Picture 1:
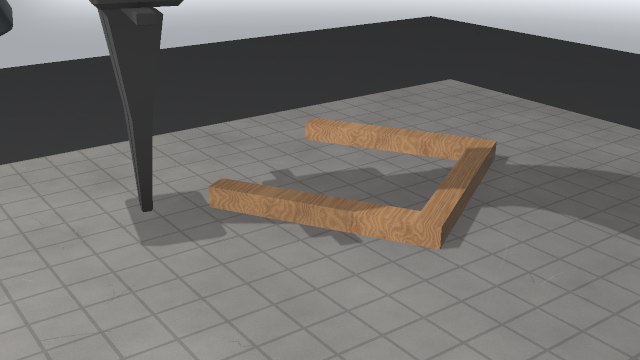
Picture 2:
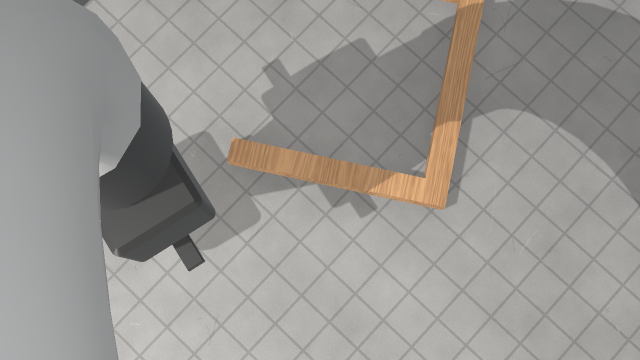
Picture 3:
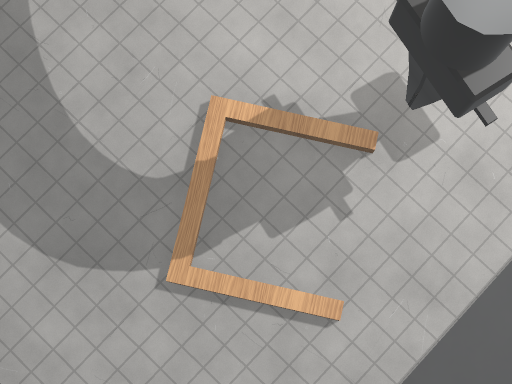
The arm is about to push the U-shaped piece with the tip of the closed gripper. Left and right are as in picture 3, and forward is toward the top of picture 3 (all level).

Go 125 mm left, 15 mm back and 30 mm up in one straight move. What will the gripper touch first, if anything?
Nothing
